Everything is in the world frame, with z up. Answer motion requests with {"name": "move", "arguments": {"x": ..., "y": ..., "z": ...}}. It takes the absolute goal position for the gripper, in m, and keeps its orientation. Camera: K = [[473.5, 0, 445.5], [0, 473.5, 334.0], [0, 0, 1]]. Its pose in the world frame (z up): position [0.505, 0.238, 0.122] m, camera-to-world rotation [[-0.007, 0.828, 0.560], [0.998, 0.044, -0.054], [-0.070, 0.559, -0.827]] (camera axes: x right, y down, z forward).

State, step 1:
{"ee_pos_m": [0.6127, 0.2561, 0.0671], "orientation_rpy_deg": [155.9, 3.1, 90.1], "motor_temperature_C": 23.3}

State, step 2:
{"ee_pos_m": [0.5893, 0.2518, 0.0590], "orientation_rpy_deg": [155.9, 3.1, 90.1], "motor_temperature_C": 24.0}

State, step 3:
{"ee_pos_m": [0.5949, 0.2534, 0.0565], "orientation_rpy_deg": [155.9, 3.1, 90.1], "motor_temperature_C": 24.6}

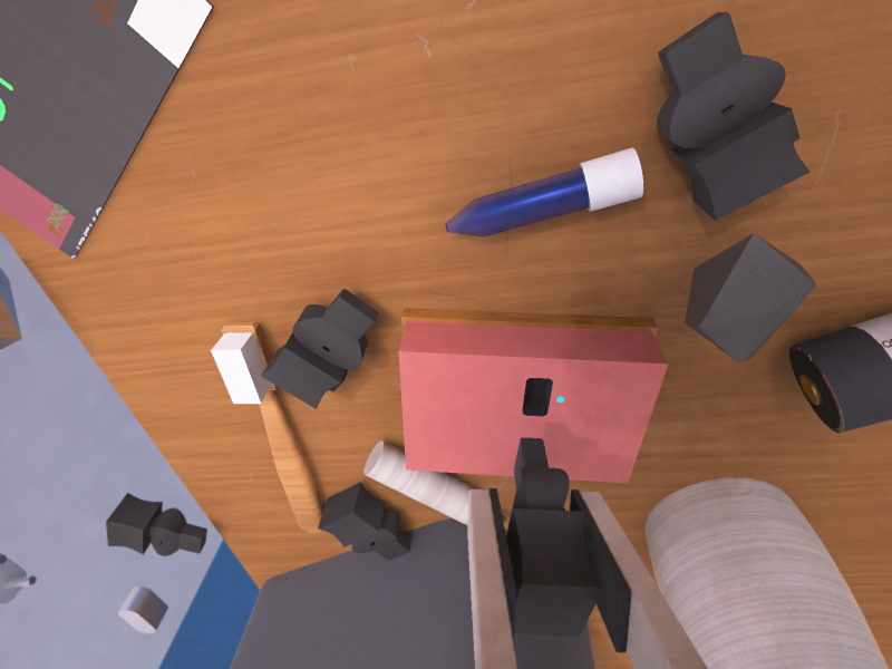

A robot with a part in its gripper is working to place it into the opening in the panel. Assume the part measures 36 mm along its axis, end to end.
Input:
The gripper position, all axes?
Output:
[0.5949, 0.2534, 0.0565]
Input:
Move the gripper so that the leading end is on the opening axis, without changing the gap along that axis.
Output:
{"name": "move", "arguments": {"x": 0.5950, "y": 0.2575, "z": 0.0565}}
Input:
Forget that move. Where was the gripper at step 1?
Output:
[0.6127, 0.2561, 0.0671]
